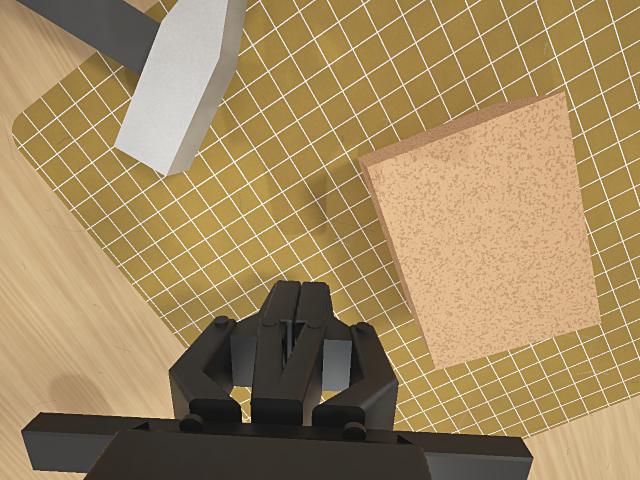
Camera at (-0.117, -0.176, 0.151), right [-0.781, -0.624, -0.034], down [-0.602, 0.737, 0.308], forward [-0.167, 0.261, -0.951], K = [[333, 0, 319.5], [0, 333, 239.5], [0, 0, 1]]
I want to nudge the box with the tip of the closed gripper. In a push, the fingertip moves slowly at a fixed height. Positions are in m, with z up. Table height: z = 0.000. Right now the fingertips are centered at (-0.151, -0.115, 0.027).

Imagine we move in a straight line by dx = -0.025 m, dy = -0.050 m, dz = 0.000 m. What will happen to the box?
It slides along with almost no turn.
